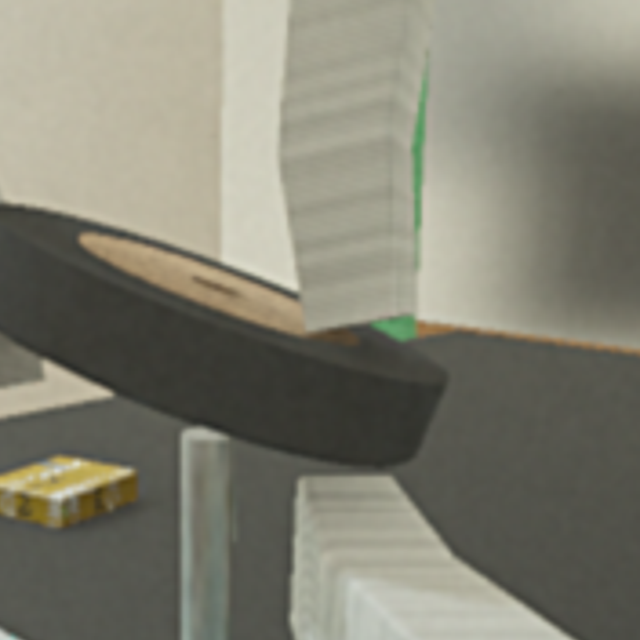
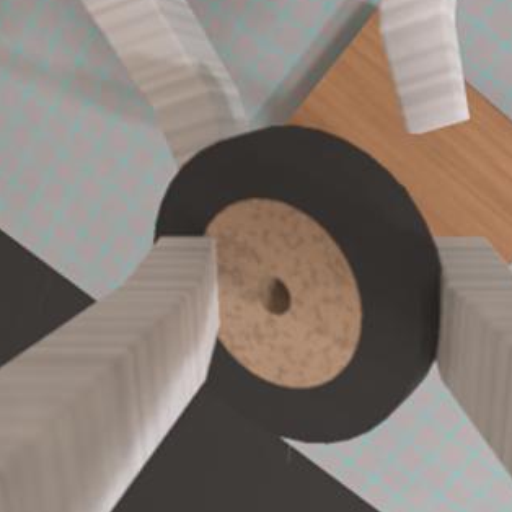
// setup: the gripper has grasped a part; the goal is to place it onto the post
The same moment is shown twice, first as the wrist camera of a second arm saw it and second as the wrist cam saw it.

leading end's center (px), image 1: [189, 369]
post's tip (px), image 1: [207, 433]
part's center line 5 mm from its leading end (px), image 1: [205, 325]
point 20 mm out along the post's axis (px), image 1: [208, 255]
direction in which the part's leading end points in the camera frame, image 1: [-0.34, 0.91, 0.25]
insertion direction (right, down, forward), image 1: [0.01, 0.97, 0.25]
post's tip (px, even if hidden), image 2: [318, 304]
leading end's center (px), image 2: [306, 276]
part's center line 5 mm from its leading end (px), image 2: [289, 286]
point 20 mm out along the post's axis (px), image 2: [289, 345]
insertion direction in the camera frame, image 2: [0.22, -0.22, 0.95]
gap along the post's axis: 8.8 mm
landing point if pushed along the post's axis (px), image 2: [318, 262]
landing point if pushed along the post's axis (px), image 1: [189, 450]
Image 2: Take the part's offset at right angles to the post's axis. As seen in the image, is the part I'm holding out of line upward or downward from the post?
upward
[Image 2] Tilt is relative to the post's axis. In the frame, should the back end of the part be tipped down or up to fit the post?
up
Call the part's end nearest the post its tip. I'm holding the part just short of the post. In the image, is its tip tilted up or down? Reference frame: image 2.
Up
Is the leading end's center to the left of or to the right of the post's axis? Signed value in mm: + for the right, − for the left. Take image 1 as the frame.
-2.1
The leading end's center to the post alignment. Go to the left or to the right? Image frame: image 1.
right
